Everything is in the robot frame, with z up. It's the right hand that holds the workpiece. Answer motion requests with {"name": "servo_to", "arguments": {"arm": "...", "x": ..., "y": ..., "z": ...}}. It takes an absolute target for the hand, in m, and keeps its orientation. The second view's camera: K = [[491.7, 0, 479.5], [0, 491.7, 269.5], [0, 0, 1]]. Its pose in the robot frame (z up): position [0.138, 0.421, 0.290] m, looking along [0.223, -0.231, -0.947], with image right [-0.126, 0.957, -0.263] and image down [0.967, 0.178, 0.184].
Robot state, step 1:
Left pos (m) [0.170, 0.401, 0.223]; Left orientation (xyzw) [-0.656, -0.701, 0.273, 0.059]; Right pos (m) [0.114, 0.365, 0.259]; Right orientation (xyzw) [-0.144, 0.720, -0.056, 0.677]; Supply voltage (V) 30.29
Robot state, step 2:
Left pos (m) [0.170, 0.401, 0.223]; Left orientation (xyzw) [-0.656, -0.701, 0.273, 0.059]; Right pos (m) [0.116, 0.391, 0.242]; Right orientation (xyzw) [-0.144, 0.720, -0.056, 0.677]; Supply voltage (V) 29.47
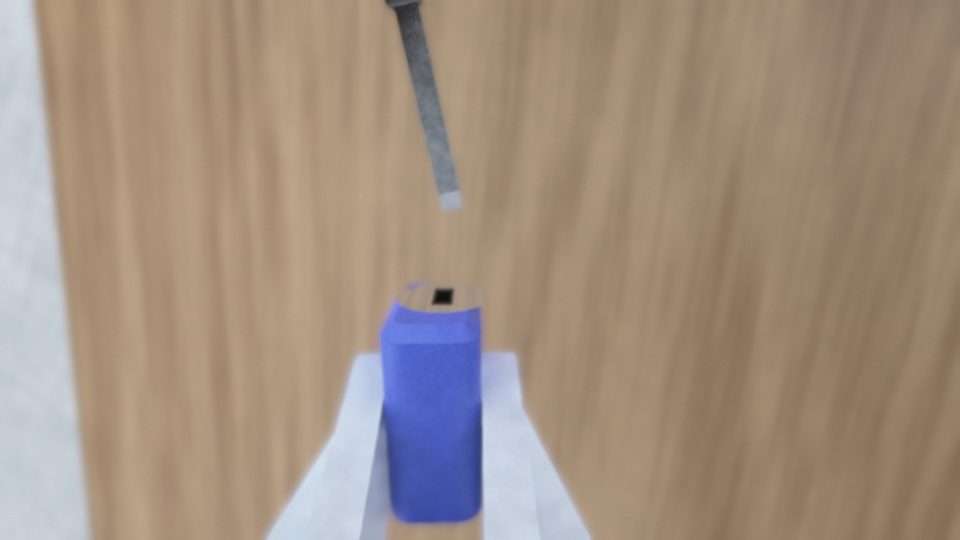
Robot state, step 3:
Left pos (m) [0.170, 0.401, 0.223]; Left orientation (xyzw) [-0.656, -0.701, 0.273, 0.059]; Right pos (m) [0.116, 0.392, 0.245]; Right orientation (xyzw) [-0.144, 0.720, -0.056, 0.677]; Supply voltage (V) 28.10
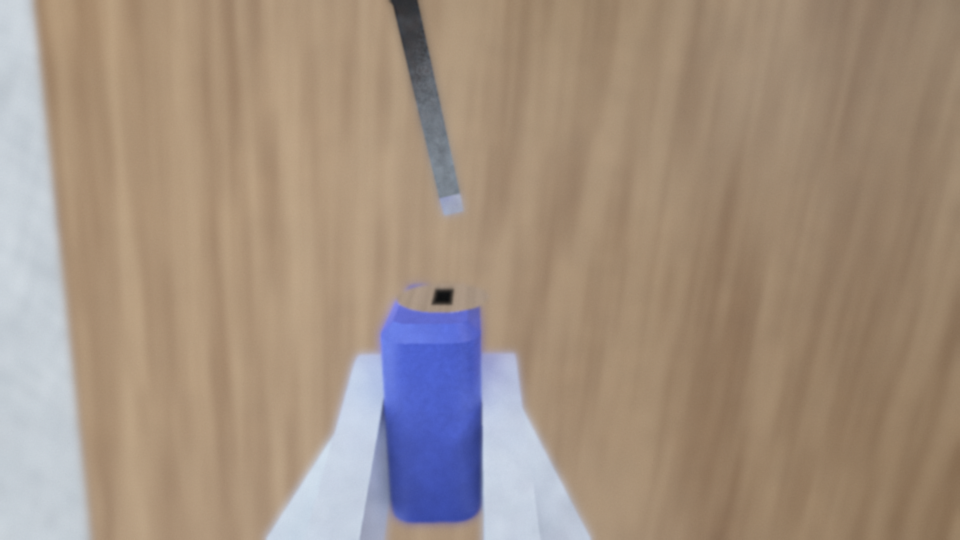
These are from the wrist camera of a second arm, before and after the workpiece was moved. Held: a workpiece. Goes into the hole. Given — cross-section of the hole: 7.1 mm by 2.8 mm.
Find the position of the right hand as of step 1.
[0.114, 0.365, 0.259]
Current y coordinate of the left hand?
0.401 m
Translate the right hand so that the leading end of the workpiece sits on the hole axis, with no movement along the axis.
{"name": "servo_to", "arguments": {"arm": "right", "x": 0.116, "y": 0.389, "z": 0.240}}
